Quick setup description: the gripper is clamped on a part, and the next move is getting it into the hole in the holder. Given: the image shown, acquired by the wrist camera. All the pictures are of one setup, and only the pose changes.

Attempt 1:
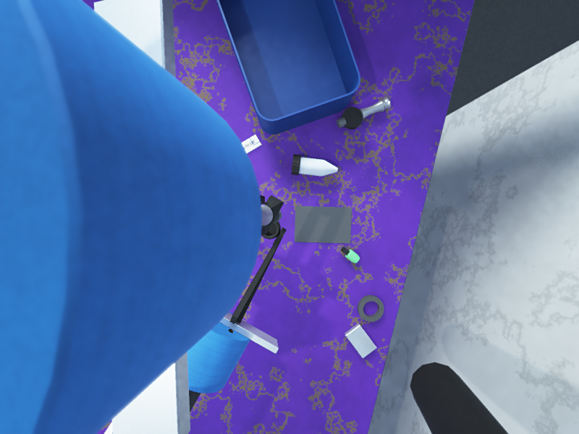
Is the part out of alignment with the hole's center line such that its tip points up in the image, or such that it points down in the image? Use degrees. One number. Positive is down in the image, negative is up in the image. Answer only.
+0.6

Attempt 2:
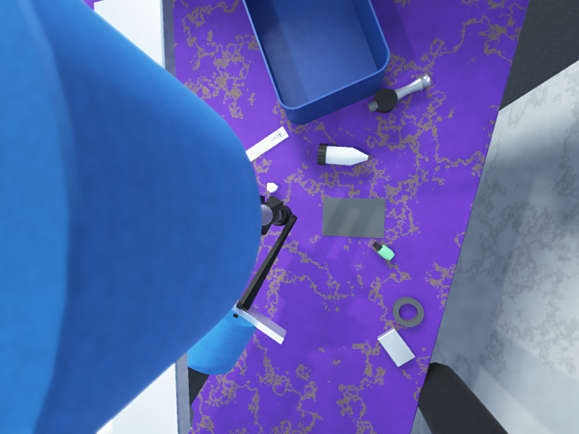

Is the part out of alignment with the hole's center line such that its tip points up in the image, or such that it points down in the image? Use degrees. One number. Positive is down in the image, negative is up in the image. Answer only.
0.0

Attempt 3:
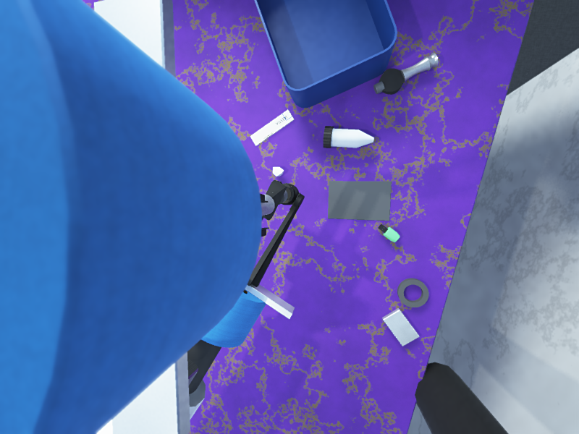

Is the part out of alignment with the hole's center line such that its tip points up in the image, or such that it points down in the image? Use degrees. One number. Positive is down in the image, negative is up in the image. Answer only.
-12.9

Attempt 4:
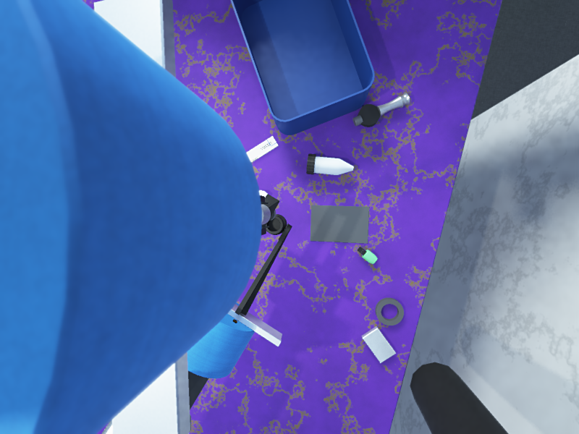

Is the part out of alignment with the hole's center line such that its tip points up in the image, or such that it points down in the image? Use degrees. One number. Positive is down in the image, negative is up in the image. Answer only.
-1.4

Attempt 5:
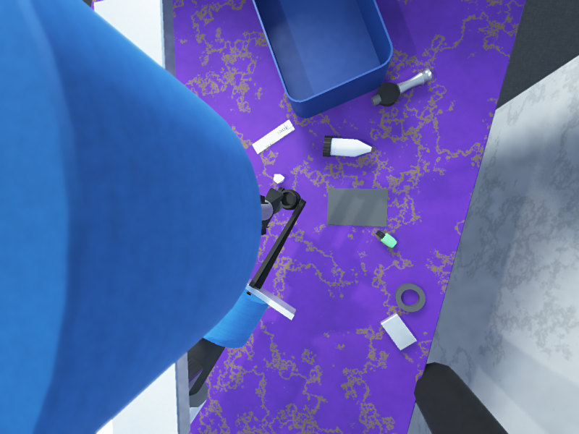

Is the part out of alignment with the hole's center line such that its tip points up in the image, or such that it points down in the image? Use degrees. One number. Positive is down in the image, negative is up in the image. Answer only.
-6.9

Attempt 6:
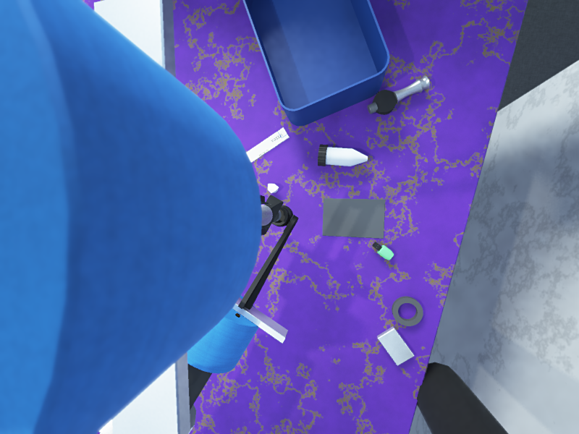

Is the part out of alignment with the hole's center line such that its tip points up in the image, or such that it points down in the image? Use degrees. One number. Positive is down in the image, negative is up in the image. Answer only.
-0.1

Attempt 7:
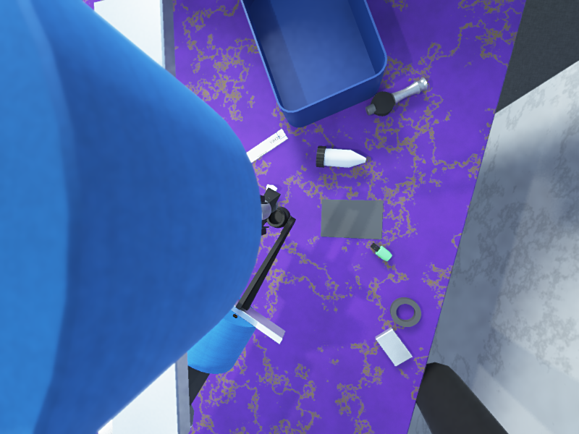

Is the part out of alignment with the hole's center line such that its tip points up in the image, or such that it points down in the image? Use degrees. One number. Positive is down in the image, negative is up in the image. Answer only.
-7.4

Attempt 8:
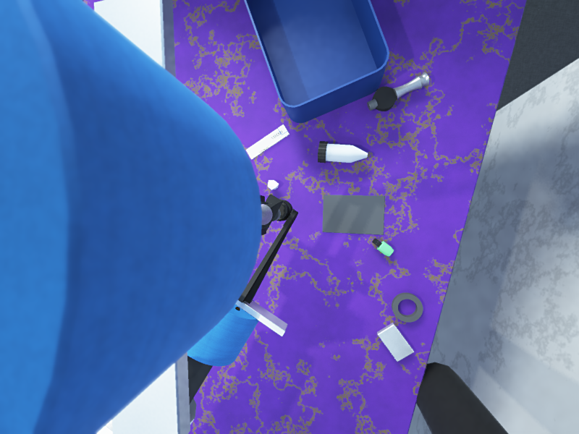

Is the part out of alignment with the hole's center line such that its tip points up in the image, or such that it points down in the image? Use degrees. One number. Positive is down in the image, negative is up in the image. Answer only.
-0.9
